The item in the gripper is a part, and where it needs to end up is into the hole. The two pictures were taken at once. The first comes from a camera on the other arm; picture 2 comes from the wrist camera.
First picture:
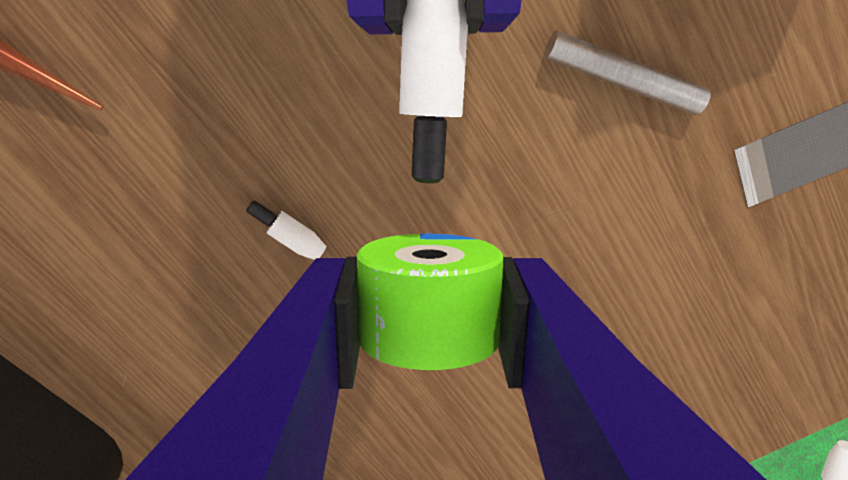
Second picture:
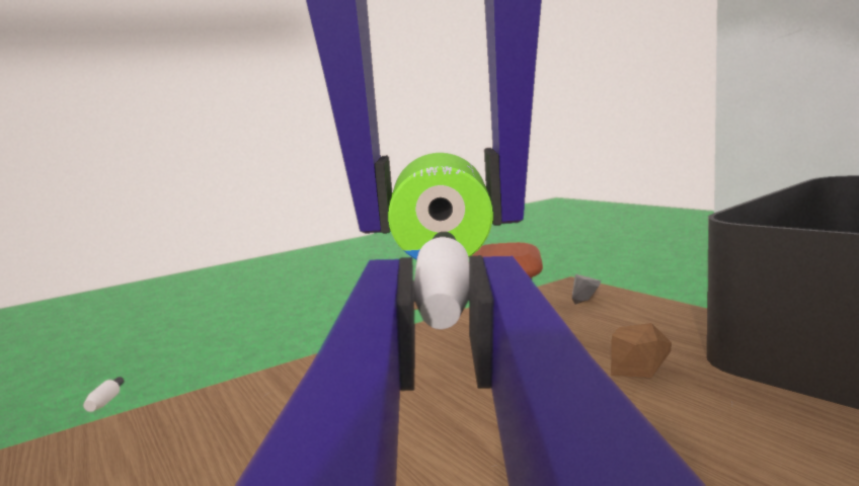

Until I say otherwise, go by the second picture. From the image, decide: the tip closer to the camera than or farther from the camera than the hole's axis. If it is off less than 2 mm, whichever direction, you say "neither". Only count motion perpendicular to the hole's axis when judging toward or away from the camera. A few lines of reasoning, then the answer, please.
The second picture: tip at [444, 241], hole at [440, 209]
The first picture: tip at [427, 181], hole at [429, 254]
Let g be the gap along the axis, d the offset away from the second picture's camera, and s the offset to the right in the second picture
s ≈ 0.5 mm
In the second picture it looks 7.2 mm out along the axis: 0.3 g + 0.95 d - 0.01 s = 7.2
In the first picture it looks 12.2 mm out along the axis: 0.96 g + 0.28 d = 12.2
Solving: g = 11.6 mm, d = 3.9 mm
Answer: Farther

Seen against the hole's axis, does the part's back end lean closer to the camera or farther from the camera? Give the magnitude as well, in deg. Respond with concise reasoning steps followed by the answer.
If it were straight, the part would be seen about 21° from end-on
It's seen about 21° from end-on
Its back end leans 21 - 21 = 0°
Answer: 0 deg

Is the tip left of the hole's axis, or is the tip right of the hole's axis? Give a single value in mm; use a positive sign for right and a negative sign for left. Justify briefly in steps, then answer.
Tip at [444, 241], hole at [440, 209]
Gap along the axis ≈ 11.6 mm
Pushed straight in, it lands at [443, 224]
Its miss has a component of 2.0 px right
Scale that way ≈ 4.22 px/mm
Offset = 2.0 / 4.22 = 0.5 mm
Answer: 0.5

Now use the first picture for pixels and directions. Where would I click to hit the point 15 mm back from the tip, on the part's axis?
[431, 89]

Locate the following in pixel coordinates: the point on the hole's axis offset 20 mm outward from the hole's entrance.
[430, 132]

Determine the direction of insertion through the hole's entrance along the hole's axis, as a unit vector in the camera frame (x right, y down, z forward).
[-0.01, 0.97, 0.25]

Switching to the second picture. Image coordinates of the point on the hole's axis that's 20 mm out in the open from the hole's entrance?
[441, 238]

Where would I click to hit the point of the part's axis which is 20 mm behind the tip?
[441, 280]

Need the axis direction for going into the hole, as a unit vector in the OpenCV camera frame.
[0.00, -0.35, 0.94]

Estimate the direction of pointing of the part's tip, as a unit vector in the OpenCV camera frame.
[0.04, -0.36, 0.93]

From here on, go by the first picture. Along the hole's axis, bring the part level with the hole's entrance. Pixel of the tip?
[426, 247]

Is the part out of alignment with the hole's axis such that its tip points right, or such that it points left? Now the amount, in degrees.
2 deg left

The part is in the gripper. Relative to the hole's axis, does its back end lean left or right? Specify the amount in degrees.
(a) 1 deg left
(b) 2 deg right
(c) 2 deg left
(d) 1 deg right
b
